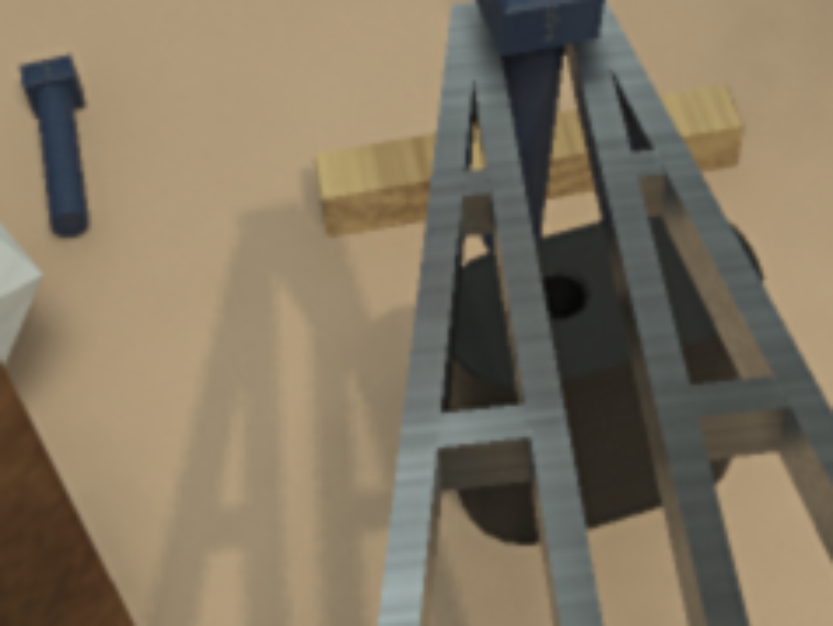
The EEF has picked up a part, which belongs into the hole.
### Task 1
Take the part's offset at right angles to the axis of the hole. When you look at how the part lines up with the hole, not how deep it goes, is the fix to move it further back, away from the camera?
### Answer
Yes
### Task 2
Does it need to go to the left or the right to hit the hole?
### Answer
right
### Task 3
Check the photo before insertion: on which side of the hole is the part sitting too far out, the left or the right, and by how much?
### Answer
The left, 6 mm
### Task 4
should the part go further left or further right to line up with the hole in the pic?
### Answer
further right
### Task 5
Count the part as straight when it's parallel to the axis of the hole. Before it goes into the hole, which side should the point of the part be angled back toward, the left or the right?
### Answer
It should be angled back toward the right.
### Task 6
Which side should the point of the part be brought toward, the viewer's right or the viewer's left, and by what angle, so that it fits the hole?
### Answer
The viewer's right, 5°
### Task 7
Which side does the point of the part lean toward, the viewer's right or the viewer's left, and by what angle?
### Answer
The viewer's left, 5°
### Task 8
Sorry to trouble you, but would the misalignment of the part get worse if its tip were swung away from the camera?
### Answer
No
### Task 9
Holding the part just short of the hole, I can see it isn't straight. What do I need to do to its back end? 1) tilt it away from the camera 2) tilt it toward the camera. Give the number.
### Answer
2
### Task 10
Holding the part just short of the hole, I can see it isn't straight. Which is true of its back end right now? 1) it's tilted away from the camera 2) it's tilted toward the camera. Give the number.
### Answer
1
